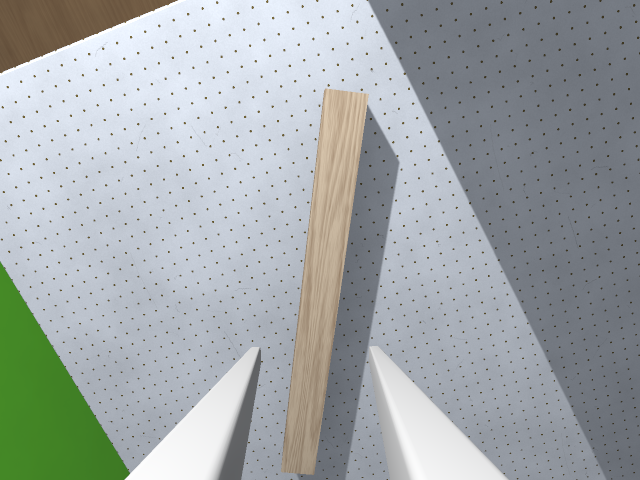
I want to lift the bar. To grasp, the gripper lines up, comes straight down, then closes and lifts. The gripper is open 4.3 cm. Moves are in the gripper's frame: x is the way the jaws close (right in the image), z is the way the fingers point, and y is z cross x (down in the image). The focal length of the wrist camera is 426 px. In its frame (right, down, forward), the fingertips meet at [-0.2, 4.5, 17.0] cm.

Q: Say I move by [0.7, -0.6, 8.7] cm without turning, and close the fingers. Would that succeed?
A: No

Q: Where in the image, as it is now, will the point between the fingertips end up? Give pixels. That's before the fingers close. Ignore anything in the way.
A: [326, 264]

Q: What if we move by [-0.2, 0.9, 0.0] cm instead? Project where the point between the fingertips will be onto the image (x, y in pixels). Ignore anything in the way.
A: [309, 373]

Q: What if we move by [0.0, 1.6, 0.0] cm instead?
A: [315, 387]
